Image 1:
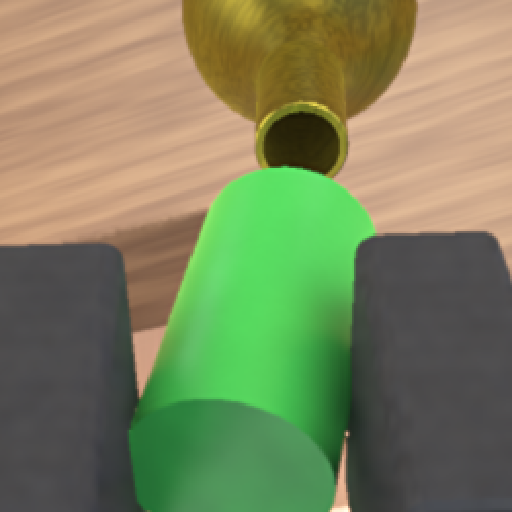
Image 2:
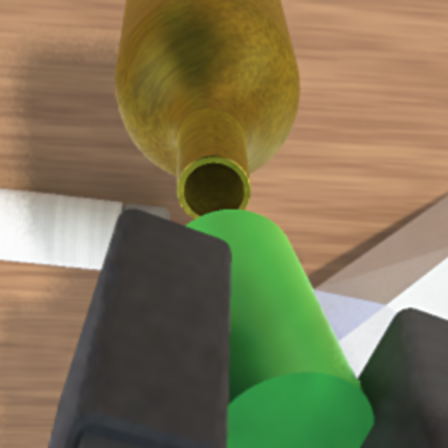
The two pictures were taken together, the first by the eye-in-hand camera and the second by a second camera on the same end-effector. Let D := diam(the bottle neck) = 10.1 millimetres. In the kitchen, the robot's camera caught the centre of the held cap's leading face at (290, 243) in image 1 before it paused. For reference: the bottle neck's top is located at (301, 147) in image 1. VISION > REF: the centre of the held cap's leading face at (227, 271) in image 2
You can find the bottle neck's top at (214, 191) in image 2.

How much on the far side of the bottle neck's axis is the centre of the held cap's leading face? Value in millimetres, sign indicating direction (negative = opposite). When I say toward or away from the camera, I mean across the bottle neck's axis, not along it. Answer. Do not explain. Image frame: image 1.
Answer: -0.3
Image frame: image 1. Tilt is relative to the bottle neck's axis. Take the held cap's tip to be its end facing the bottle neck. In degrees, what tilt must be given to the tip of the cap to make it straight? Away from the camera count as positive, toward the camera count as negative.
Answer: +2.9°
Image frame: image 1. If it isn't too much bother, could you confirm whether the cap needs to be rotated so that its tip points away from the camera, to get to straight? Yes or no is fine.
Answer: Yes
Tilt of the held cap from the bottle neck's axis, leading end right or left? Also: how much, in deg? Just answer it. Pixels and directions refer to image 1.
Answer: 8.9° right
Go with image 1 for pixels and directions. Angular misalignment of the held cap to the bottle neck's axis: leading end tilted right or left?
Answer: Right
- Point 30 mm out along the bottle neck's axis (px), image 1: (304, 310)
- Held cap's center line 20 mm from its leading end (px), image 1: (253, 383)
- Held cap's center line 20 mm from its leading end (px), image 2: (265, 371)
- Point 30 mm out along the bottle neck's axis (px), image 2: (221, 316)
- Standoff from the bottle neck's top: 19.5 mm
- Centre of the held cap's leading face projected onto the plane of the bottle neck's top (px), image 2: (221, 196)
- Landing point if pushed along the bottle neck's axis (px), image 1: (290, 145)
